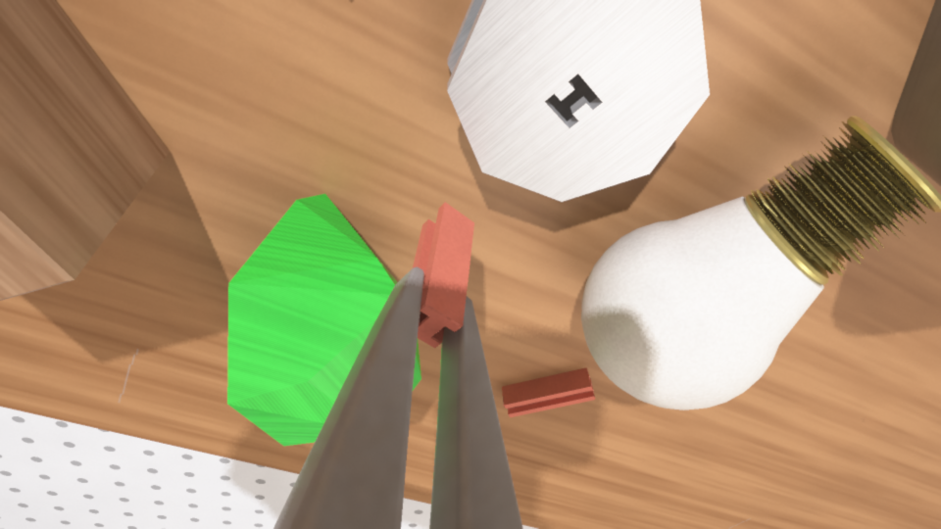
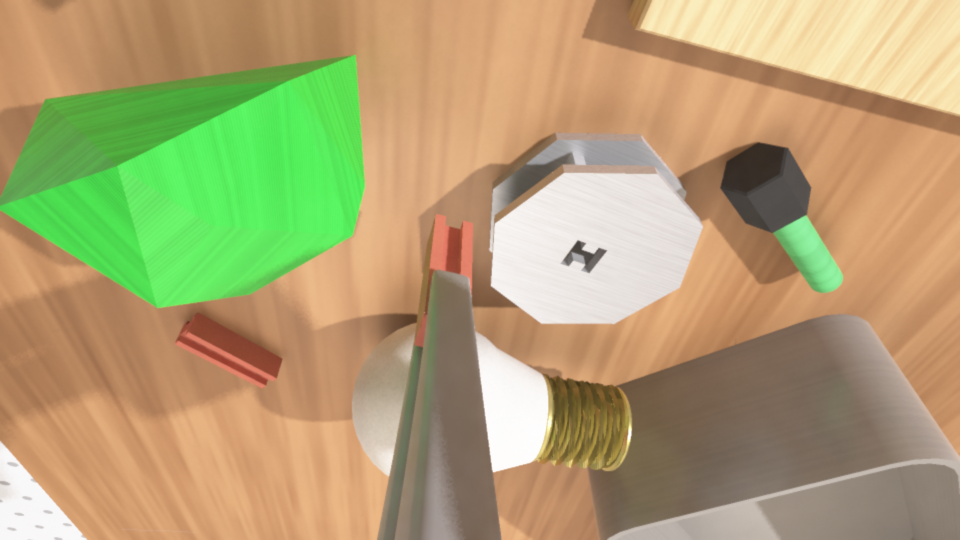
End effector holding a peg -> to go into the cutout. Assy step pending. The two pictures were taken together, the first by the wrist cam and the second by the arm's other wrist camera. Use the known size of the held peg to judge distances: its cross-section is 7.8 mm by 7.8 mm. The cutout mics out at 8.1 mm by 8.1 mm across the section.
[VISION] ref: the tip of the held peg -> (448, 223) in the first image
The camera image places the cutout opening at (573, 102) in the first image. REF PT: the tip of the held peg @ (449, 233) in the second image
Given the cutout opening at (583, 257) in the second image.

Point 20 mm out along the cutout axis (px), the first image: (593, 154)
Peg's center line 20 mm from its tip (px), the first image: (437, 287)
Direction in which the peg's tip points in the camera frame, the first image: [0.07, -0.64, 0.76]
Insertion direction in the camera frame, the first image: [-0.03, -0.66, 0.75]
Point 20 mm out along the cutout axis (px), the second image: (597, 321)
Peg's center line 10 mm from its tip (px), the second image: (447, 262)
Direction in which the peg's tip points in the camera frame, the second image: [0.00, -0.61, 0.79]
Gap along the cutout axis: 8 mm
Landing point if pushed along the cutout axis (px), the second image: (450, 210)
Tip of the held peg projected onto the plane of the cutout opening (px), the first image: (448, 201)
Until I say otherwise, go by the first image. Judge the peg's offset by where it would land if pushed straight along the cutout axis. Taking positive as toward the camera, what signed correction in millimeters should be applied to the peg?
+18 mm
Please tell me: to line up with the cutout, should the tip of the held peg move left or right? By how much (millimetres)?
28 mm right
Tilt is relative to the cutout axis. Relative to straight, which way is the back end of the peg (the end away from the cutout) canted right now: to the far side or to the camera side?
Camera side
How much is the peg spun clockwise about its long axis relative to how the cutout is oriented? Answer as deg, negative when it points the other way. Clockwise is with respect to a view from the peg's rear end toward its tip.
-7
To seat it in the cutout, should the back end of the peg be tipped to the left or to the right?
right
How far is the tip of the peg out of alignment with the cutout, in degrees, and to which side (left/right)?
5 degrees, right
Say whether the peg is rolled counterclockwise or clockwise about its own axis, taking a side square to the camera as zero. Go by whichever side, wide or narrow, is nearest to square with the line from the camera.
Clockwise
